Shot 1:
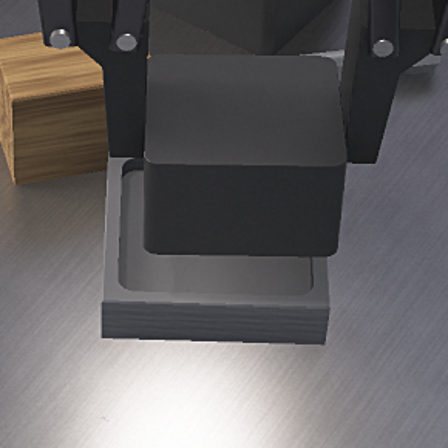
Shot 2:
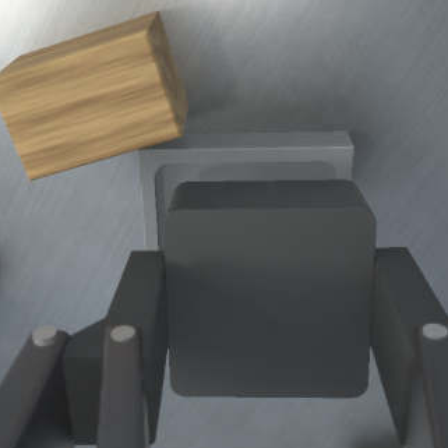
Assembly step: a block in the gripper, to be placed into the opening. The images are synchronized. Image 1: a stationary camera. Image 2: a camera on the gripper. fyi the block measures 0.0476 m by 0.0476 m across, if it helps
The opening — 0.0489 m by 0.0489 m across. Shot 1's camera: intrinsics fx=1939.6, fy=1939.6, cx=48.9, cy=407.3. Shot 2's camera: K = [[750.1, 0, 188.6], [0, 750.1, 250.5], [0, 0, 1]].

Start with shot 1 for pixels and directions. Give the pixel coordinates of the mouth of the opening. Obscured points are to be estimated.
(215, 224)
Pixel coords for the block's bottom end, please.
(238, 197)
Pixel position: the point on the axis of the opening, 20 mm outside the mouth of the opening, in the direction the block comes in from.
(219, 166)
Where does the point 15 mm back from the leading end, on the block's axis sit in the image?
(241, 148)
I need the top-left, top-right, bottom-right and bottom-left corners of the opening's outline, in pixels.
(122, 156), (307, 161), (314, 296), (117, 290)
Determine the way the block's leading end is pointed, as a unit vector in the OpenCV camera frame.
[0.02, 0.74, 0.68]
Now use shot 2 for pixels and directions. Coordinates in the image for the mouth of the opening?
(245, 245)
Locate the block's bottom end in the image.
(265, 267)
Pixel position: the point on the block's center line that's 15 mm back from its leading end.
(266, 288)
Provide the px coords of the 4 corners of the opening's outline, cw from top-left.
(153, 163), (338, 161), (329, 320), (162, 320)
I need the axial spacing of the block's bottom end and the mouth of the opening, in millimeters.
10.8
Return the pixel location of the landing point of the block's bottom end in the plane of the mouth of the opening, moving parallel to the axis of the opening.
(263, 249)
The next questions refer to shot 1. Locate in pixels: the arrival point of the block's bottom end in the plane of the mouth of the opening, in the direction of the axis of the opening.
(235, 228)
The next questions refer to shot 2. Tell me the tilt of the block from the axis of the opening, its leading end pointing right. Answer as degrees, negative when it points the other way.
0
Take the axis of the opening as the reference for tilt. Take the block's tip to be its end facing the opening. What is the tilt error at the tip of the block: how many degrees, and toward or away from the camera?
7° away from the camera
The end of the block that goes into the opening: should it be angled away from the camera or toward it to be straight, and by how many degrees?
Toward the camera, 7°
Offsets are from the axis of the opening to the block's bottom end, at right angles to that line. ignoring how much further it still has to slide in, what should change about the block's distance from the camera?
make it closer
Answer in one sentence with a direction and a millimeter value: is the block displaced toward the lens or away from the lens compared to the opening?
It is displaced 1.6 mm away from the lens.
